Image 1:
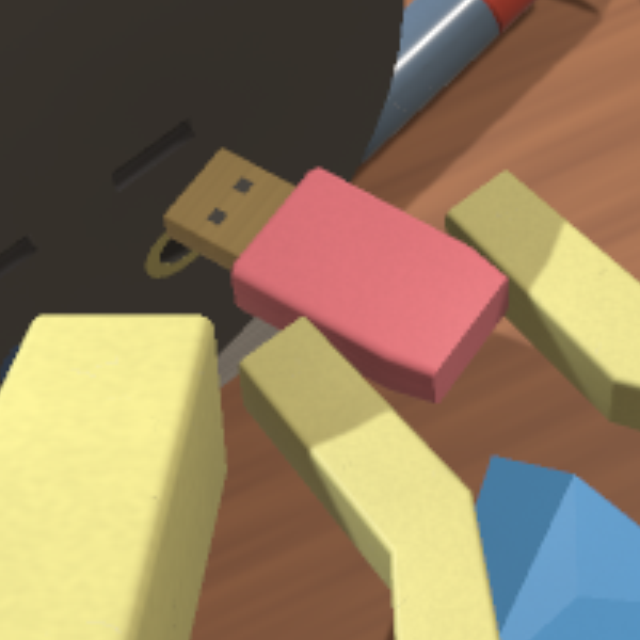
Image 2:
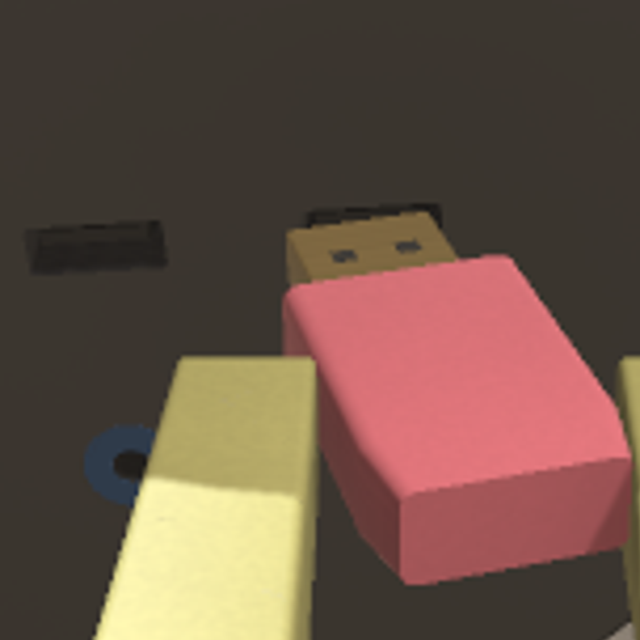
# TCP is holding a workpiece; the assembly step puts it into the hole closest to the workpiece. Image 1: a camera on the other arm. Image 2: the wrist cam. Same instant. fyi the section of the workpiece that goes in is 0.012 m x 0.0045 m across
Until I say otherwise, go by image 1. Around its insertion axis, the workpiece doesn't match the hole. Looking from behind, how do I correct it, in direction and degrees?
Counter-clockwise by 4°

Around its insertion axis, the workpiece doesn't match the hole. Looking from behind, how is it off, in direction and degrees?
Clockwise by 4°

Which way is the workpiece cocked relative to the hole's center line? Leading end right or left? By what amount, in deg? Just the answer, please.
left, 16°

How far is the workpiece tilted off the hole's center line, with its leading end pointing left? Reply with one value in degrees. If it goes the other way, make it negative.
16

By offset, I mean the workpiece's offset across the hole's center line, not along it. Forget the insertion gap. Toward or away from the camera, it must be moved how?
Away from the camera

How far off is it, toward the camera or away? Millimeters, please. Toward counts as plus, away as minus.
+4.6 mm
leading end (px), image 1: (193, 190)
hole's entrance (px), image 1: (153, 154)
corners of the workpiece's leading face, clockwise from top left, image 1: (221, 145), (224, 166), (166, 236), (161, 215)
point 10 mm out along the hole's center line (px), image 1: (203, 206)
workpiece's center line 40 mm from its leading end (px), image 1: (471, 340)
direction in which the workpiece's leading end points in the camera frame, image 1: [-0.86, -0.43, 0.29]
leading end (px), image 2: (357, 244)
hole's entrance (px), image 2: (372, 231)
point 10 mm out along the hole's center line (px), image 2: (370, 291)
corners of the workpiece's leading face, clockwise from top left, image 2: (285, 229), (427, 209), (428, 258), (287, 279)
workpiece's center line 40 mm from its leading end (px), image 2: (517, 520)
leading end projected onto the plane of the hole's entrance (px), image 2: (360, 185)
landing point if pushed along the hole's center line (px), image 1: (143, 138)

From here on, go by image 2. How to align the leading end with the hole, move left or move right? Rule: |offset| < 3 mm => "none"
none

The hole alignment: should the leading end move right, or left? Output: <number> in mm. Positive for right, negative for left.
1.2
